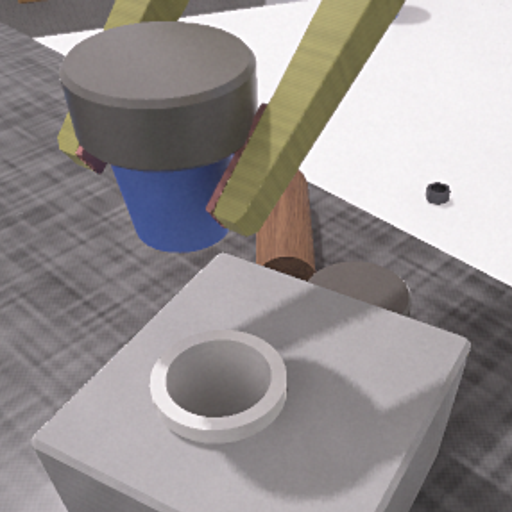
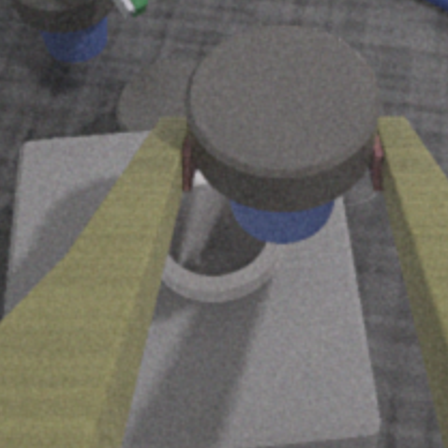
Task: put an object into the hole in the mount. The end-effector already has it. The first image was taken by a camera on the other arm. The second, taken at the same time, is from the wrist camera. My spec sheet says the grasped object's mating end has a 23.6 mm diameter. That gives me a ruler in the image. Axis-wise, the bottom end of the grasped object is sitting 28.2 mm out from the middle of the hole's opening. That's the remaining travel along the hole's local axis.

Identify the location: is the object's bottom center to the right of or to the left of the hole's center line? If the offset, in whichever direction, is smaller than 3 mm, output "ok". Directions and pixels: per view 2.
Right
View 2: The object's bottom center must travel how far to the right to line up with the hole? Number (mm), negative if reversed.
-14
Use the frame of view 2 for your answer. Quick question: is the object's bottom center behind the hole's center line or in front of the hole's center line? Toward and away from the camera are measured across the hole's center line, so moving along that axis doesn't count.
In front
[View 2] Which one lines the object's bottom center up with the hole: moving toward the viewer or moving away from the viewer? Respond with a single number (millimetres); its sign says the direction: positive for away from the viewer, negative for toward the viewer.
12
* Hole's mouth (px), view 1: (218, 376)
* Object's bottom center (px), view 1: (183, 223)
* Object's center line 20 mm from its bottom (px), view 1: (169, 129)
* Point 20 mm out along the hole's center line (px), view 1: (209, 309)
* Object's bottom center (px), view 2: (282, 198)
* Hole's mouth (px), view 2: (215, 227)
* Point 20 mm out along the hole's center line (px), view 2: (210, 175)
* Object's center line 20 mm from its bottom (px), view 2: (282, 136)
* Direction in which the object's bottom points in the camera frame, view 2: [0.00, 0.68, 0.73]
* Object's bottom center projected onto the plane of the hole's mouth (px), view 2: (282, 271)
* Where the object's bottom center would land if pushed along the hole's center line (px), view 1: (199, 324)
